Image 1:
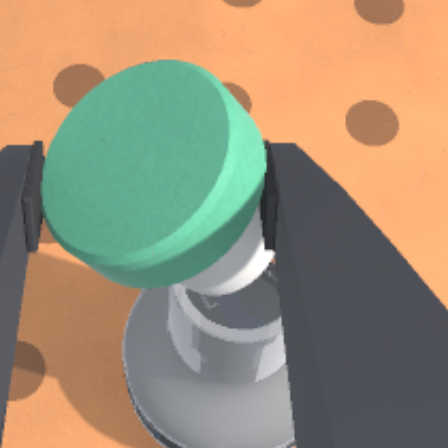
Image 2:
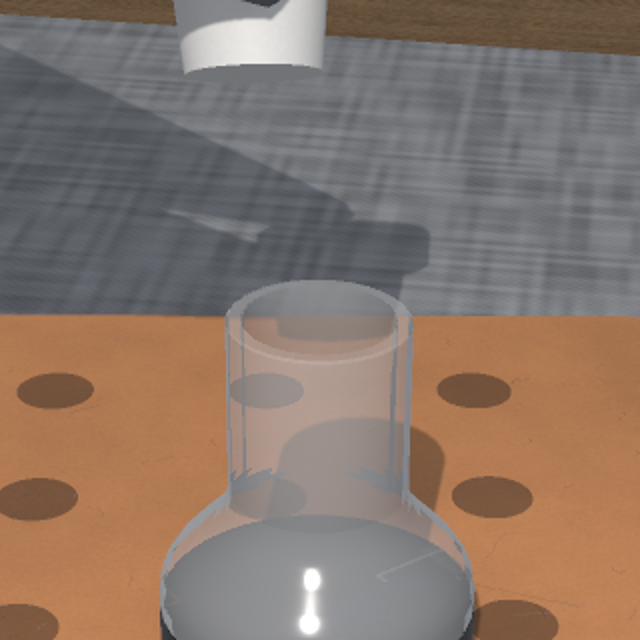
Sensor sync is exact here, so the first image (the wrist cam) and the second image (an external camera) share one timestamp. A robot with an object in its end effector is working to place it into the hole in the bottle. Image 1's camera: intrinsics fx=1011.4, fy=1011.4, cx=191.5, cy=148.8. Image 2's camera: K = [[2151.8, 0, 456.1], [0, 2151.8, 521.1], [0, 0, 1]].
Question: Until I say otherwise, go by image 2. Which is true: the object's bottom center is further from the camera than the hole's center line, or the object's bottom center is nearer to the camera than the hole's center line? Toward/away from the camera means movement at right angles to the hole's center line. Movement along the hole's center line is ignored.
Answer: further
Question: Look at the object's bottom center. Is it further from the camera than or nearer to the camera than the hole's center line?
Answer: further
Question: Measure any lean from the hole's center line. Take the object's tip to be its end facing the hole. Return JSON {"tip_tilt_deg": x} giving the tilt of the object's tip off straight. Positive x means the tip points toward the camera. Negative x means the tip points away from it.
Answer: {"tip_tilt_deg": 28}
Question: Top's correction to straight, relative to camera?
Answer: 28° toward the camera.
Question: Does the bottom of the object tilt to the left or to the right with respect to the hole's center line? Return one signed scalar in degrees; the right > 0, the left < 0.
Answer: 2
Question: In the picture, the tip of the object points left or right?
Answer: right
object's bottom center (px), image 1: (223, 236)
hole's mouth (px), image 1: (241, 271)
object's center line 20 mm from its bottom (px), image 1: (165, 184)
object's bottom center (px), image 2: (253, 73)
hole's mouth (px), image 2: (319, 318)
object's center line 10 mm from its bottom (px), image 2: (250, 4)
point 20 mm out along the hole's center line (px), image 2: (320, 198)
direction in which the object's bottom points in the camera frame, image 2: [0.04, 1.00, 0.07]
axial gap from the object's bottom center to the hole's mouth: 37.9 mm
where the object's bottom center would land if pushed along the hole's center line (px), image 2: (256, 307)
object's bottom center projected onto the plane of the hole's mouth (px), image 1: (215, 314)
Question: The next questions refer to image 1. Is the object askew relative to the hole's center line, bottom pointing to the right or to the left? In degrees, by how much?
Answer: right, 28 degrees
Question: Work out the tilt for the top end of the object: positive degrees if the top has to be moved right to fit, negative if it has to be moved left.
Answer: +28°
